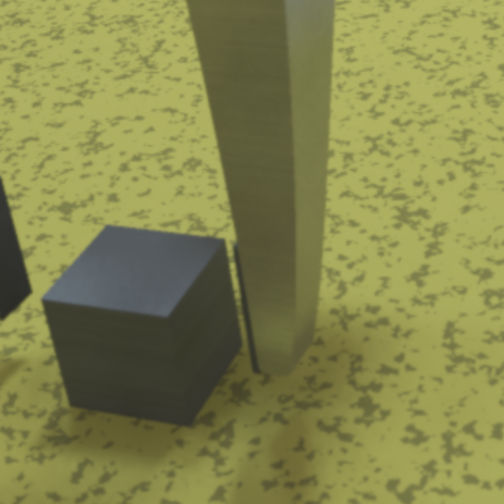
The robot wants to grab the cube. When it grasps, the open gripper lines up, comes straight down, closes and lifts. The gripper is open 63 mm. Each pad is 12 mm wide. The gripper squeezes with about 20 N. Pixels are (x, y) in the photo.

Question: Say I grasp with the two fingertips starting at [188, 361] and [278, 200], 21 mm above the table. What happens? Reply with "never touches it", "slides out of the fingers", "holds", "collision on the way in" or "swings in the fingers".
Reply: slides out of the fingers
